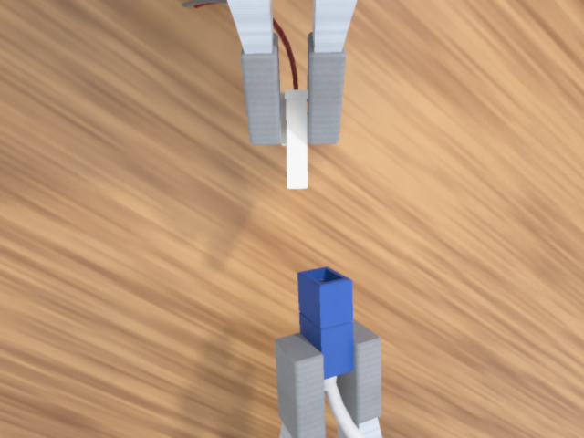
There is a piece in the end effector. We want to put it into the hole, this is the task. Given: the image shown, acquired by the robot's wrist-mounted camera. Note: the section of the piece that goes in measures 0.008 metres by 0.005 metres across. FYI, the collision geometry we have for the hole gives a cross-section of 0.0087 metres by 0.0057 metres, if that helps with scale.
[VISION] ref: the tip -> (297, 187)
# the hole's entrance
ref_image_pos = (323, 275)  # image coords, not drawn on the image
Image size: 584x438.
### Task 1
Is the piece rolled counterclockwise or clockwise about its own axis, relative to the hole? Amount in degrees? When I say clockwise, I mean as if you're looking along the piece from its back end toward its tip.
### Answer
clockwise, 25 degrees

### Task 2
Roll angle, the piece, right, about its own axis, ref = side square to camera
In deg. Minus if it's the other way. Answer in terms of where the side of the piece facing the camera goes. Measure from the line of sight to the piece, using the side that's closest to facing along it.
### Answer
0

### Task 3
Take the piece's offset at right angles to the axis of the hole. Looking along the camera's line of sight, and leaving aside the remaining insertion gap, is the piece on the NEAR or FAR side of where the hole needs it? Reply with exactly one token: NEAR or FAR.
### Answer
FAR

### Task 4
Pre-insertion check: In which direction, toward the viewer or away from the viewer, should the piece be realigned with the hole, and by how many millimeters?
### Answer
Toward the viewer, 10.6 mm

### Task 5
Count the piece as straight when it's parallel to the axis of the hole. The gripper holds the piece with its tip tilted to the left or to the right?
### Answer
The tip is tilted to the left.

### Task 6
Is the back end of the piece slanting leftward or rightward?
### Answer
It slants rightward.

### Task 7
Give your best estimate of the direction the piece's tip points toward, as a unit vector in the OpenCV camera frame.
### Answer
[0.02, 0.98, 0.19]

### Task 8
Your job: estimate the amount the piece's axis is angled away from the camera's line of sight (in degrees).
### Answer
84 degrees

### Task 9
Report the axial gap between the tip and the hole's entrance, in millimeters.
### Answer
20.6 mm

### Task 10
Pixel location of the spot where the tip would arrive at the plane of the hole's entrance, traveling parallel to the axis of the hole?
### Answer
(300, 262)
